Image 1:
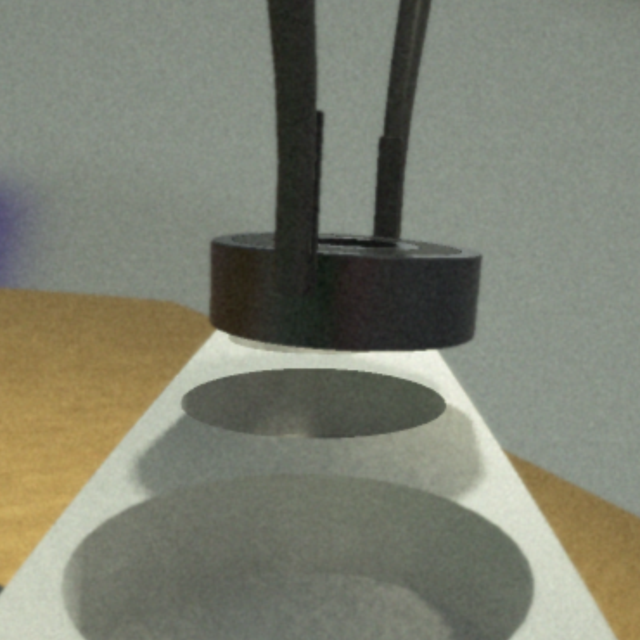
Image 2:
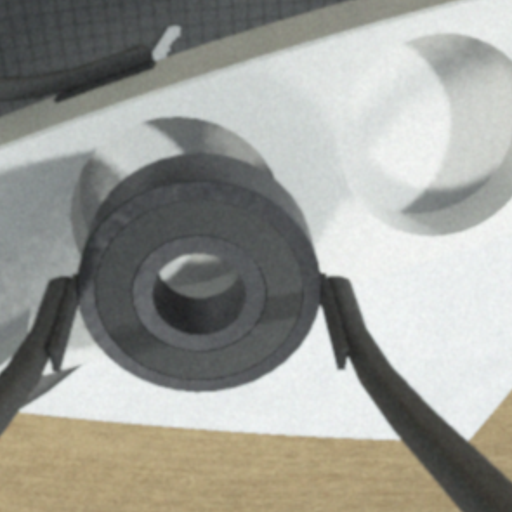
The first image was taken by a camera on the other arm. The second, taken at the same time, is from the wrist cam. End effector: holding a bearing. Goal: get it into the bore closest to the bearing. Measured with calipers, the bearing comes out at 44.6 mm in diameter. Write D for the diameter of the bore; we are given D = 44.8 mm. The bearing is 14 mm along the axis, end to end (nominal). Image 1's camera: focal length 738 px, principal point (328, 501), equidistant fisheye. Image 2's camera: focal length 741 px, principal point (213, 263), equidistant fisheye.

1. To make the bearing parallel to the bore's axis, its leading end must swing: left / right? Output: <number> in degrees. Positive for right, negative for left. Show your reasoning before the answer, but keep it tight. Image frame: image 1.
Leading end at (342, 321)
10 mm back along its center line: (345, 263)
If it were straight, that would be at (343, 263)
The difference has a component of 2.0 px right
At about 6.04 px/mm, that's 2.0 / 6.04 = 0.3 mm
Its rear end leans asin(0.3 / 10) = 2° that way, so its leading end points left
Answer: 2
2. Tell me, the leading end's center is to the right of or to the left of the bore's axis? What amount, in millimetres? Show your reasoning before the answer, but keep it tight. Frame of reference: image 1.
Leading end at (342, 321), bore at (313, 397)
Gap along the axis ≈ 12.4 mm
Pushed straight in, it lands at (340, 392)
Its miss has a component of 27.3 px right
Scale that way ≈ 5.85 px/mm
Offset = 27.3 / 5.85 = 4.7 mm
Answer: Right, 4.7 mm
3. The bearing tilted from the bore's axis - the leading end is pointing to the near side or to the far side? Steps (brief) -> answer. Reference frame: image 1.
If it were straight, the bearing would be seen about 81° from end-on
It's seen about 79° from end-on
Its rear end leans 81 - 79 = 2° to the near side, so its leading end points to the far side
Answer: Far side
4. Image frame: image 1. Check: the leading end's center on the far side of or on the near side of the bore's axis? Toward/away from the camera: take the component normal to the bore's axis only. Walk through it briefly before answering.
Image 1: leading end at (342, 321), bore at (313, 397)
Image 2: leading end at (199, 260), bore at (176, 220)
Let g be the gap along the axis, d the offset away from image 1's camera, and s the offset to the right in image 1
s ≈ 4.7 mm
In image 1 it looks 12.8 mm out along the axis: 0.97 g + 0.26 d - 0.01 s = 12.8
In image 2 it looks 4.8 mm across the axis (right is positive): 0.93 d + 0.38 s = 4.8
Solving: g = 12.4 mm, d = 3.2 mm
Answer: Far side
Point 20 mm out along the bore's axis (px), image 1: (314, 279)
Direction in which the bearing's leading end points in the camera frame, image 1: [-0.05, 0.91, 0.42]
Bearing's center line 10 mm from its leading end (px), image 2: (199, 285)
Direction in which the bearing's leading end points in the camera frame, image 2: [-0.01, -0.47, 0.88]
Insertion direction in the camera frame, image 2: [-0.03, -0.44, 0.90]
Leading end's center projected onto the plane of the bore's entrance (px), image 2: (198, 235)
